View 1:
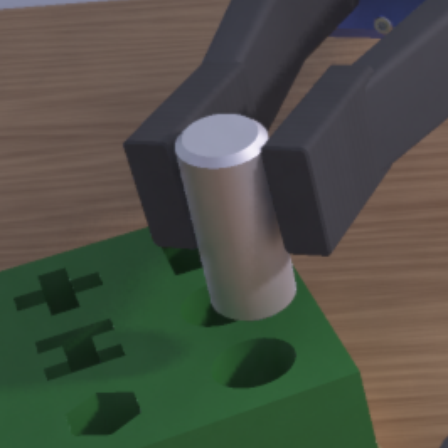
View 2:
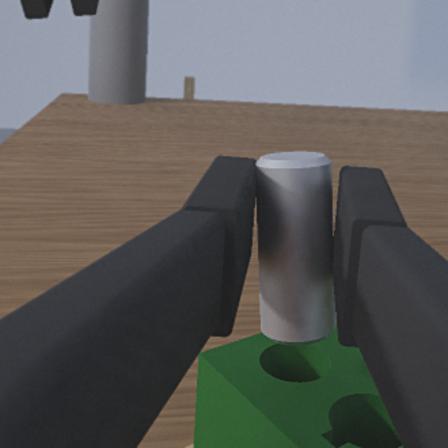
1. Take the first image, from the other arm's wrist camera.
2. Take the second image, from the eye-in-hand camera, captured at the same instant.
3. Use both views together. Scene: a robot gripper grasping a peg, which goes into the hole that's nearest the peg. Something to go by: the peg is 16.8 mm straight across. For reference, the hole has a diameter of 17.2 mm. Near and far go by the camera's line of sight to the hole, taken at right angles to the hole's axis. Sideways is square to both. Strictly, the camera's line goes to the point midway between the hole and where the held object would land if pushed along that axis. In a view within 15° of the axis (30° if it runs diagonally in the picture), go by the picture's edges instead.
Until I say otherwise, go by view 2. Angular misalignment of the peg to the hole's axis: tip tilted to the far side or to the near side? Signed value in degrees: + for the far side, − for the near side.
-5
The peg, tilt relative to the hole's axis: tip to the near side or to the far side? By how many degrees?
Near side, 5 degrees
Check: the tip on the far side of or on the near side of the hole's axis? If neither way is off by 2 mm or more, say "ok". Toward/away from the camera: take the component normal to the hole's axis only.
Near side
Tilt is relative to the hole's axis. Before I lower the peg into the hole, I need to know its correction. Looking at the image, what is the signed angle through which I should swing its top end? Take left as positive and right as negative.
-6°
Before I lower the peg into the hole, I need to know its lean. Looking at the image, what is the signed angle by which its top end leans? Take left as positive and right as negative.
6°
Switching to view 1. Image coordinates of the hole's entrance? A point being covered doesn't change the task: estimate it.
(253, 362)
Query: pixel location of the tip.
(254, 298)
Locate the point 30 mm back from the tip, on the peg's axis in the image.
(229, 178)
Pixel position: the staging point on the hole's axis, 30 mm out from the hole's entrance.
(217, 237)
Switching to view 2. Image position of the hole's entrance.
(295, 361)
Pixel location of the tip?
(298, 331)
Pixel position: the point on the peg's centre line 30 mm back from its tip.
(294, 200)
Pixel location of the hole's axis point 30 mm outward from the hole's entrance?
(305, 241)
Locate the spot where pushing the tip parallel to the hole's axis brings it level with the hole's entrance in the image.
(294, 377)
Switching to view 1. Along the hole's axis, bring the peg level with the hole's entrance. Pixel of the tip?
(267, 343)
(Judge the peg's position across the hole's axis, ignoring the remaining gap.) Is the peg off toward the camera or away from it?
away
